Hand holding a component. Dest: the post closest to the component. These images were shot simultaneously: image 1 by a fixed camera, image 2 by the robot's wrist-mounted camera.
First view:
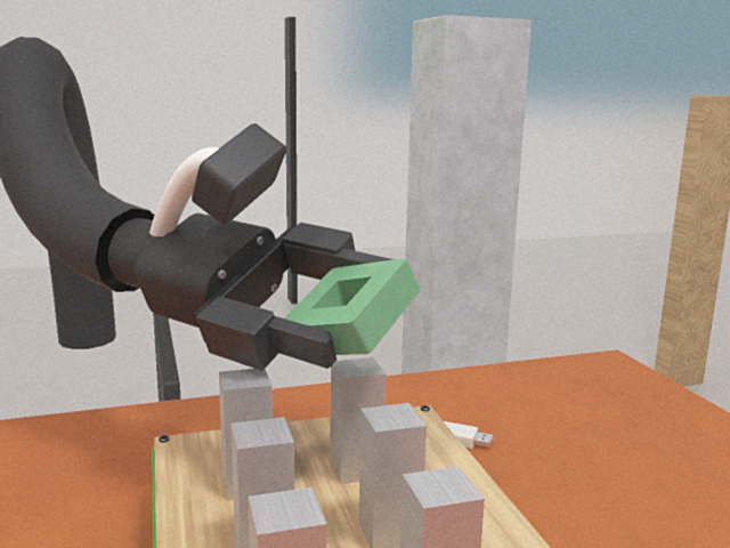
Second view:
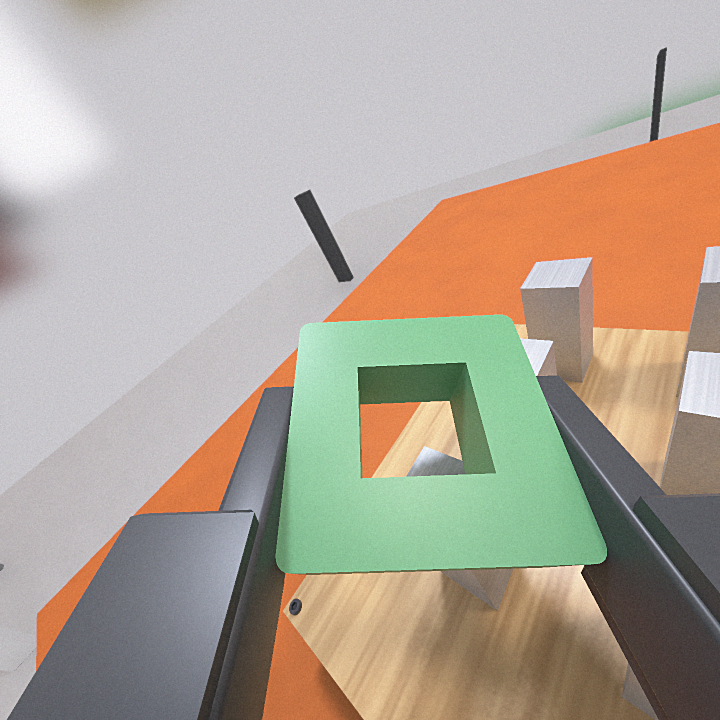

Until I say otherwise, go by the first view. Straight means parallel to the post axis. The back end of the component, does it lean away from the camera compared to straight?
No
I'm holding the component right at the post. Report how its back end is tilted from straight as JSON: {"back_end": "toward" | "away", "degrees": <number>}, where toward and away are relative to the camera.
{"back_end": "toward", "degrees": 9}
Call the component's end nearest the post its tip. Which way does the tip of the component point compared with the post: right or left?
Right
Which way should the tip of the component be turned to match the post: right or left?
Left
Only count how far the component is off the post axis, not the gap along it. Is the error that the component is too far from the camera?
Yes
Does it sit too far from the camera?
Yes.
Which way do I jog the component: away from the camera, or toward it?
toward
